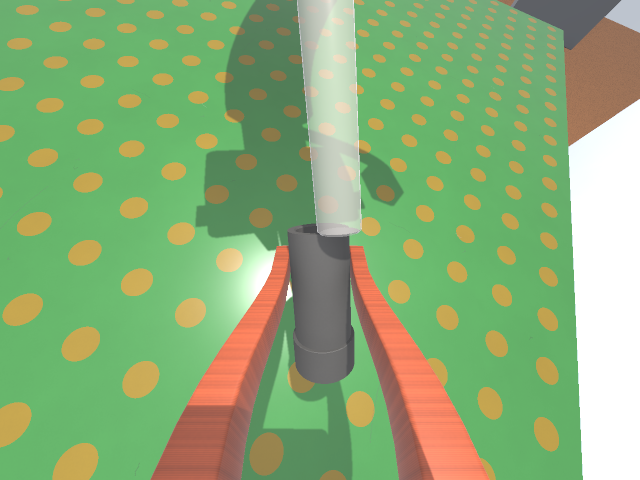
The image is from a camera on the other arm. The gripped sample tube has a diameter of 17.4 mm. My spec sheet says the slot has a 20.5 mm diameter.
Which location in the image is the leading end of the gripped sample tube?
[339, 231]
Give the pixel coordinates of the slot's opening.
[318, 228]
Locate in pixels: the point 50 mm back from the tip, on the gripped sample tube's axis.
[330, 86]
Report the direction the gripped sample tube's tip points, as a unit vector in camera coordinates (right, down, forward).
[0.08, 0.96, 0.27]
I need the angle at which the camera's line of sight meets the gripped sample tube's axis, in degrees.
76°
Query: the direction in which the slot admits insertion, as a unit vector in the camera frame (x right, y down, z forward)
[0.05, 0.97, 0.23]
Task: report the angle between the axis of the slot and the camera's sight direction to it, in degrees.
80°
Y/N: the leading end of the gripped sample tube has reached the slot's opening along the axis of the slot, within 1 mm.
yes
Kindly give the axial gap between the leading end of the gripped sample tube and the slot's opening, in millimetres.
0.6 mm
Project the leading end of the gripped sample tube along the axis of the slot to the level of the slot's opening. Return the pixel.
[339, 233]
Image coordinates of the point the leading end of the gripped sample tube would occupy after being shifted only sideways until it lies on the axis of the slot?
[318, 226]
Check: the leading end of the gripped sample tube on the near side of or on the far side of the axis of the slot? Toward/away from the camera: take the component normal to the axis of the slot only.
near side
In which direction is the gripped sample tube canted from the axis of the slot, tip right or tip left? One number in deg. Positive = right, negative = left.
2
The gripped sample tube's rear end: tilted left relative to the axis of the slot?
yes
